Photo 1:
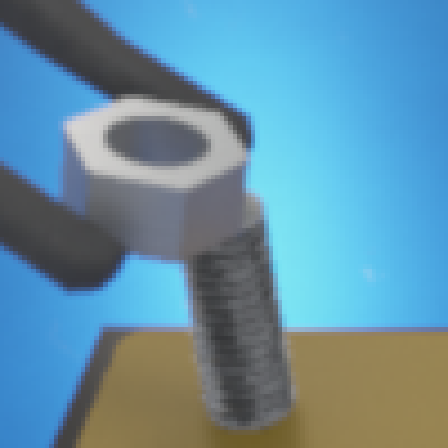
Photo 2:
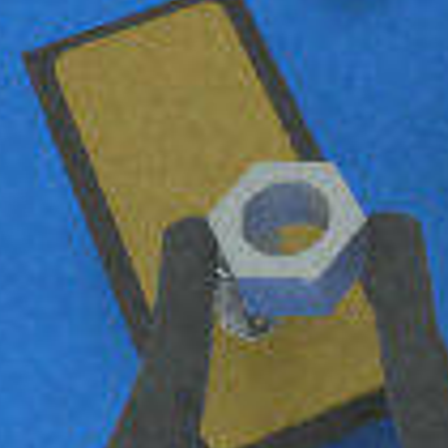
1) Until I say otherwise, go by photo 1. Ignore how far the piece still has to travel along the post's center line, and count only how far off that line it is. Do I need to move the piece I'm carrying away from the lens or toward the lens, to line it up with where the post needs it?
I need to move it away from the lens.
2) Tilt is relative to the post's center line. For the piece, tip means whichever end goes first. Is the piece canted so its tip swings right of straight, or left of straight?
Left
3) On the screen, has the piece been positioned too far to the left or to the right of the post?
It has been positioned too far to the left.
